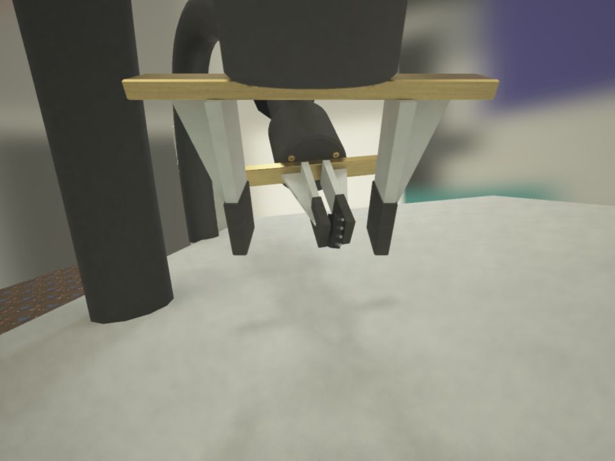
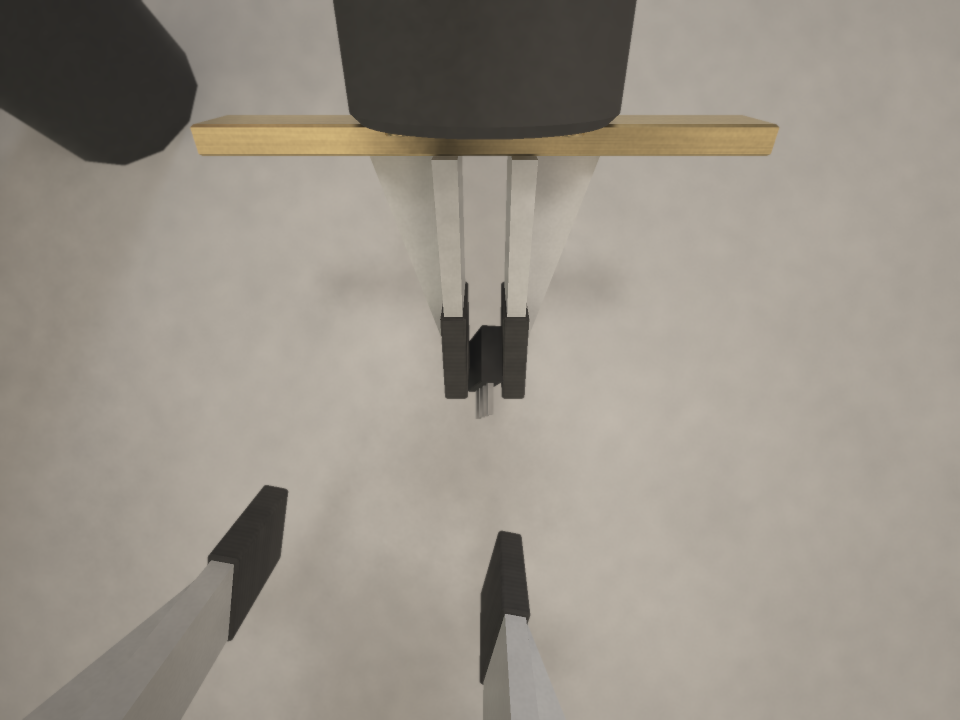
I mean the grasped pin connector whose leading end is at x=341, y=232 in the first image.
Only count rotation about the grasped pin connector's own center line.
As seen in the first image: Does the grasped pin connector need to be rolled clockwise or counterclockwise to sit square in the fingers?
Counterclockwise

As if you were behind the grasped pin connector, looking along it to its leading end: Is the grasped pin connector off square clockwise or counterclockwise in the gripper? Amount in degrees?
13° counterclockwise

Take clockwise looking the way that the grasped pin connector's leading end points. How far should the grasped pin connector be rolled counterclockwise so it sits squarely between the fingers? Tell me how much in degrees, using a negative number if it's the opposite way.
-13
